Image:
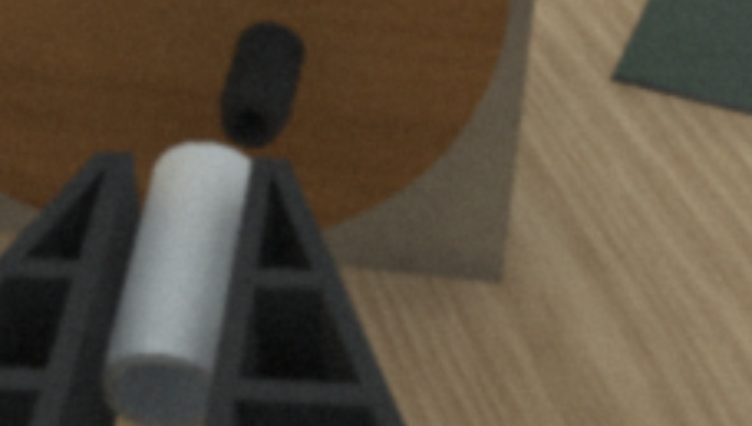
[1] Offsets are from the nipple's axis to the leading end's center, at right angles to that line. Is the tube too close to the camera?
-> Yes.
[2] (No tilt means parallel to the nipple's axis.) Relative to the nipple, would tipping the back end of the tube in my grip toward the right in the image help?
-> No
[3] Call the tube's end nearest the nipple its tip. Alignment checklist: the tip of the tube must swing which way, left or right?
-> right
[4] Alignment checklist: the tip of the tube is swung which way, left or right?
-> left
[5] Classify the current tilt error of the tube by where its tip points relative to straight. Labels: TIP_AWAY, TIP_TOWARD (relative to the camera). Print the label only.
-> TIP_TOWARD
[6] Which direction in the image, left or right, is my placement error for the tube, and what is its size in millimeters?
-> Left, 2.7 mm
